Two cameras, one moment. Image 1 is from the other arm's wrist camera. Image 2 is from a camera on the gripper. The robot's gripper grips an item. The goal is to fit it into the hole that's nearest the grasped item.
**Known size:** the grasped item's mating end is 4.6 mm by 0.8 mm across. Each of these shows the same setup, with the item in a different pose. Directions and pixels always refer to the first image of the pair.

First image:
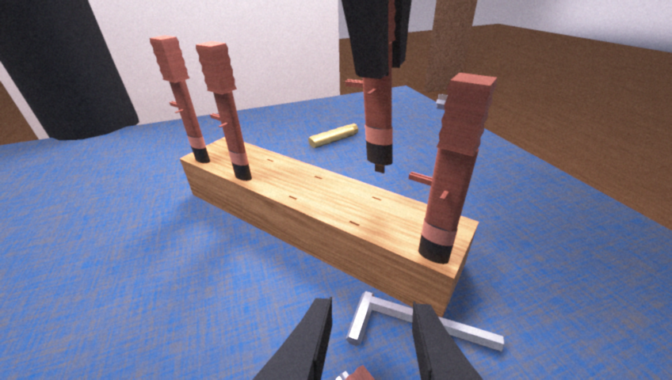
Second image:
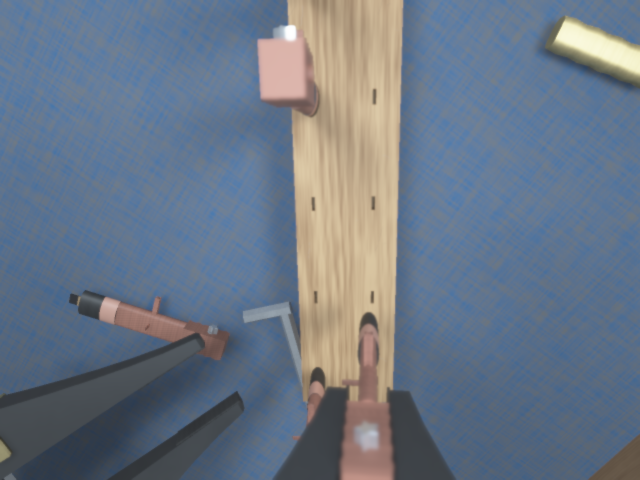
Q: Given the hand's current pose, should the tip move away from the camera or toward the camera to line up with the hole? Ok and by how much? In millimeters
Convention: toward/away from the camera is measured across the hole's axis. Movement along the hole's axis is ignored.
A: away, 3 mm
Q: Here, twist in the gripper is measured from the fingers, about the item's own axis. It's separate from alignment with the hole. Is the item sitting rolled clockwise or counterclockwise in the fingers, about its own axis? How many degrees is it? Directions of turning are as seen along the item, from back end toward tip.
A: 0.0 degrees
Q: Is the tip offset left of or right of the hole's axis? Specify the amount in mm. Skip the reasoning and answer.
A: right, 1 mm
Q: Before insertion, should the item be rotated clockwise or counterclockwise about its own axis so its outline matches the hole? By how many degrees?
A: counterclockwise, 0.3 degrees
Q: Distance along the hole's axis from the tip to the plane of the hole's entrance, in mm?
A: 17 mm

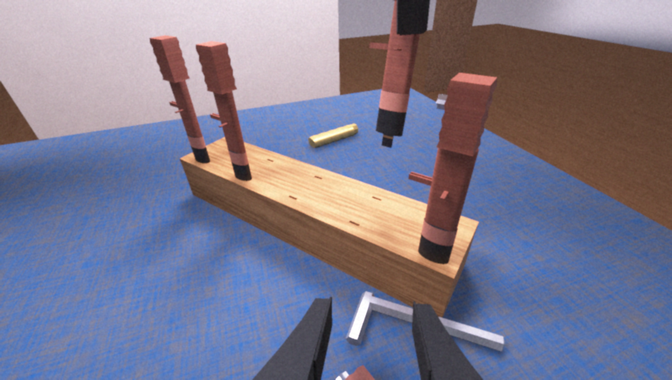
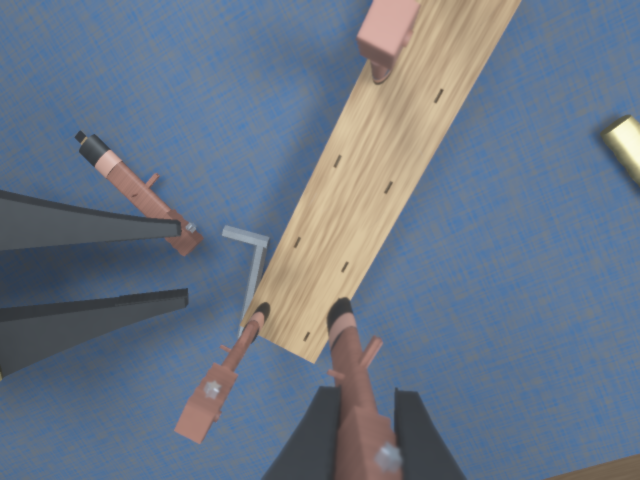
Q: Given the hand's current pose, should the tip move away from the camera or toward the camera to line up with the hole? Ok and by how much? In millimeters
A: 0 mm
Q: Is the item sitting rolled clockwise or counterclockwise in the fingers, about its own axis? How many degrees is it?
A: clockwise, 28.1 degrees
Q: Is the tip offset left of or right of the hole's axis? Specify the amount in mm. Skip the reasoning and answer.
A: right, 3 mm
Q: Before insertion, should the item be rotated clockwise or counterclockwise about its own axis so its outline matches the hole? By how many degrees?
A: counterclockwise, 0.4 degrees
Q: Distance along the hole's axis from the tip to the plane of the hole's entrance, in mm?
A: 29 mm
